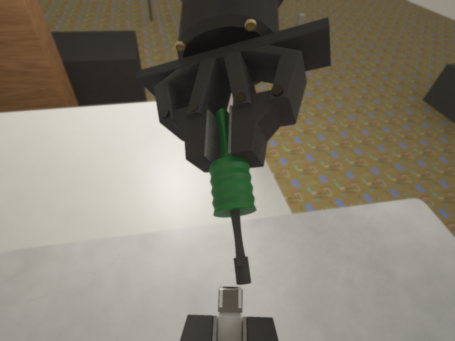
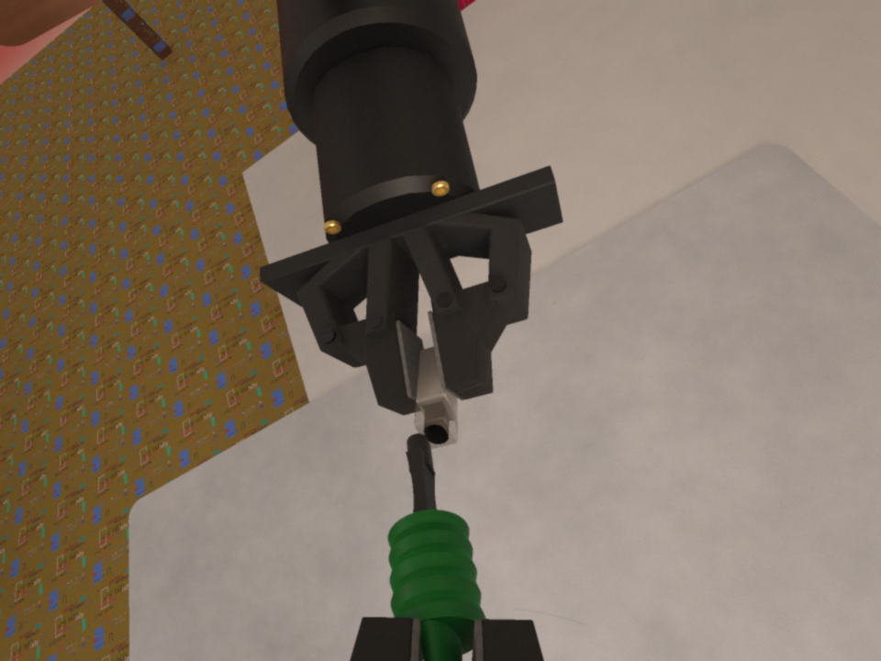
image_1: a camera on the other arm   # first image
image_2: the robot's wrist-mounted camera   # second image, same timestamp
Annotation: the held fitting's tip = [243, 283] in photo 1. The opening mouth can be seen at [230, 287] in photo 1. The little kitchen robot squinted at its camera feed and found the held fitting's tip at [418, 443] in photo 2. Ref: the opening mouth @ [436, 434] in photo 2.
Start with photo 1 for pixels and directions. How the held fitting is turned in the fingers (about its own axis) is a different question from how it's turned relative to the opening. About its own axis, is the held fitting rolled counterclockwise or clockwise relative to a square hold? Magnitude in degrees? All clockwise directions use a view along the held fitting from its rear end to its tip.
counterclockwise, 19°
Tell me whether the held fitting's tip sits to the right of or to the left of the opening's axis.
right
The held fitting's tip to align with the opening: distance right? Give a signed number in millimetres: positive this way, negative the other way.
-4.9
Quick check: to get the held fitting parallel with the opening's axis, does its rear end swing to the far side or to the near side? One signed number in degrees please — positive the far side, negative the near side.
-1
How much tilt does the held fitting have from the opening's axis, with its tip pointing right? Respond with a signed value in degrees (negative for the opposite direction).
+8
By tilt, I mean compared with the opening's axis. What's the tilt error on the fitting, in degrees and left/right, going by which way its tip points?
8° right
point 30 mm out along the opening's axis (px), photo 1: [232, 208]
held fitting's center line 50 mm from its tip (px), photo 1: [228, 161]
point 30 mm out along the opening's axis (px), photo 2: [432, 542]
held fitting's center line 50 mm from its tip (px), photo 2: [441, 648]
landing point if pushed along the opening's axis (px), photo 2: [418, 438]
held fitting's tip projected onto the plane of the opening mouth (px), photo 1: [243, 287]
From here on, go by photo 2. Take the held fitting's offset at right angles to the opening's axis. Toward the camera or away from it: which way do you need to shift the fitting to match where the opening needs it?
Toward
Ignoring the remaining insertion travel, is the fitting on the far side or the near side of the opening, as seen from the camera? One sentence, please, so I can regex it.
It is on the far side.
